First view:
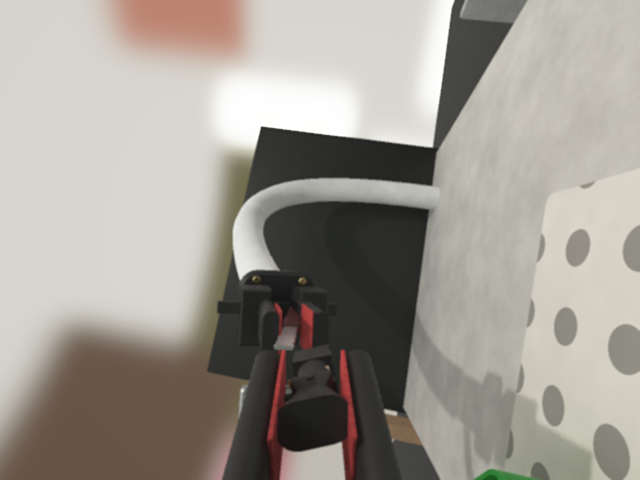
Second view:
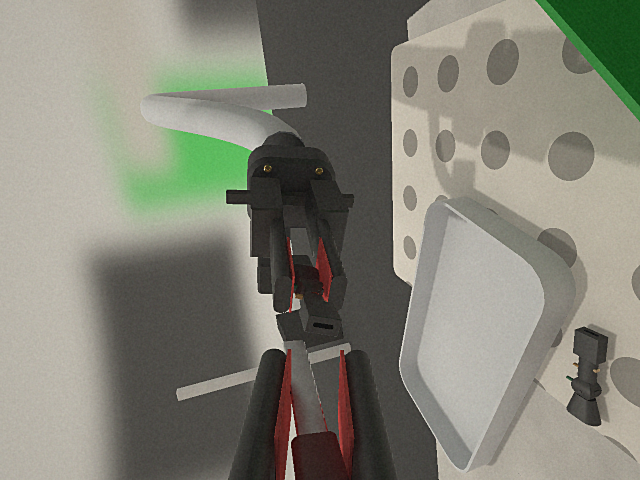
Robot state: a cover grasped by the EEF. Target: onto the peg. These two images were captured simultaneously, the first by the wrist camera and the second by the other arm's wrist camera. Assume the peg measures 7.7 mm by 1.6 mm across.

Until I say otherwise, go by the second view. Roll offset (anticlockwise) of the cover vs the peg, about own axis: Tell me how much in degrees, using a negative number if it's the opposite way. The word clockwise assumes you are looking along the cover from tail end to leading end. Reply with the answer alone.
+14

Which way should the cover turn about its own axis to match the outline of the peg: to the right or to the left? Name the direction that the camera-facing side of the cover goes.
Left

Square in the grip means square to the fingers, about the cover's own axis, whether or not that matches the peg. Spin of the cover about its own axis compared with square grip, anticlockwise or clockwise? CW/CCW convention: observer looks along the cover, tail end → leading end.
Anticlockwise

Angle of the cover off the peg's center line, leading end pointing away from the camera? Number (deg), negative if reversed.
0

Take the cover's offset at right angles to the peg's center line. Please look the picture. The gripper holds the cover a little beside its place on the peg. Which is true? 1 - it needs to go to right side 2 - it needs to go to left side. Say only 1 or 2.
2

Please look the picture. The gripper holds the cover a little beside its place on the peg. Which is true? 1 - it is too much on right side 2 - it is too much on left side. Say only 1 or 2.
1
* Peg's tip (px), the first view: [283, 347]
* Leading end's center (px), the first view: [313, 357]
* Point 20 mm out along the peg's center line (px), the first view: [278, 361]
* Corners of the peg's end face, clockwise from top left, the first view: [274, 345], [293, 346], [292, 350], [273, 349]
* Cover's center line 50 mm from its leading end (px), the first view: [313, 414]
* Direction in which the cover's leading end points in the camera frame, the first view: [-0.02, 0.07, 1.00]
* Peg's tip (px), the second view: [293, 342]
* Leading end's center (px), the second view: [323, 325]
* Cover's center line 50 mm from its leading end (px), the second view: [304, 278]
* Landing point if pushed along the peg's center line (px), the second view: [327, 336]
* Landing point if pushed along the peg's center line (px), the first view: [313, 352]
